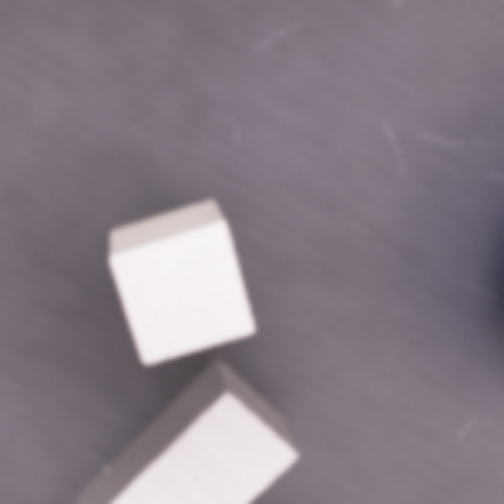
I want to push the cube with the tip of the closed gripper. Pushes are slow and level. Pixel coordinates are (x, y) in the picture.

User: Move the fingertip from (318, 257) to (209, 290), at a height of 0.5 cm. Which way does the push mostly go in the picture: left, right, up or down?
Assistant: left

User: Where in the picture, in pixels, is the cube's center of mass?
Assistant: (179, 279)

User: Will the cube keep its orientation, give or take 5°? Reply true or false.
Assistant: false
